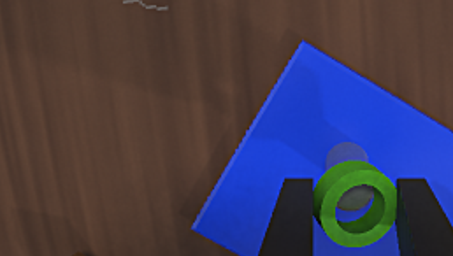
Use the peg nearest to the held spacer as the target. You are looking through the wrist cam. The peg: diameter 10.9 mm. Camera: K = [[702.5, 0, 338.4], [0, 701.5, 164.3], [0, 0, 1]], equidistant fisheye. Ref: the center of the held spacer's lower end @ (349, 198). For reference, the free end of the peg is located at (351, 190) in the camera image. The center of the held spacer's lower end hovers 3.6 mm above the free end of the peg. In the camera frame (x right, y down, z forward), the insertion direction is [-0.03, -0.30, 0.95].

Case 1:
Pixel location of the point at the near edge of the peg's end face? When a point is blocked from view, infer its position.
(348, 170)
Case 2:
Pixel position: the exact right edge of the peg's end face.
(371, 187)
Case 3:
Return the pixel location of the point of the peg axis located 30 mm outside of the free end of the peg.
(358, 244)
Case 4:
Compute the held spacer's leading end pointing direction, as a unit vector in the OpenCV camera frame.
[-0.32, -0.32, 0.89]
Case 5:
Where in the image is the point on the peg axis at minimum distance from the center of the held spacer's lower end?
(351, 195)
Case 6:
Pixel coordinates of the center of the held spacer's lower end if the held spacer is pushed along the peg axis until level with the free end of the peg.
(348, 192)
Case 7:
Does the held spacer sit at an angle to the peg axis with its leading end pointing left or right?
Left
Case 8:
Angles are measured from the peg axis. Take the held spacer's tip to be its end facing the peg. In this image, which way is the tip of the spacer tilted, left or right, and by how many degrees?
Left, 16.6 degrees
